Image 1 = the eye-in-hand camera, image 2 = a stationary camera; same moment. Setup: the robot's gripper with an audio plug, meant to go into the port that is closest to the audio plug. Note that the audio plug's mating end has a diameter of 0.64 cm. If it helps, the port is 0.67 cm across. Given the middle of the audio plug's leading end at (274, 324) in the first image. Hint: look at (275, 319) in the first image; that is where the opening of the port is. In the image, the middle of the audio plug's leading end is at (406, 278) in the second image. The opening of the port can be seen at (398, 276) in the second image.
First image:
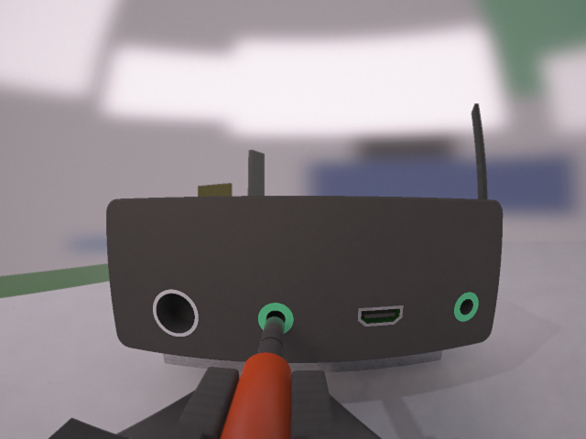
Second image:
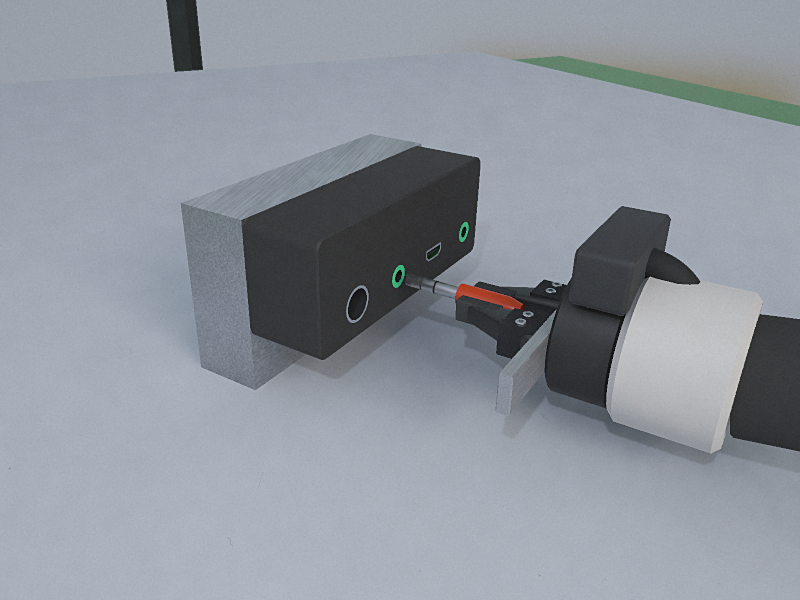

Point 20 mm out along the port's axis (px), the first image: (271, 345)
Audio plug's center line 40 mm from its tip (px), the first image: (262, 399)
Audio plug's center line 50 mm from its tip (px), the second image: (498, 305)
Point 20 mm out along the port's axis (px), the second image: (432, 286)
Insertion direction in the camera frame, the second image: [-0.85, -0.26, 0.45]
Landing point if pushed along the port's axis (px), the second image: (398, 276)
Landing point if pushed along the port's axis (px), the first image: (275, 319)
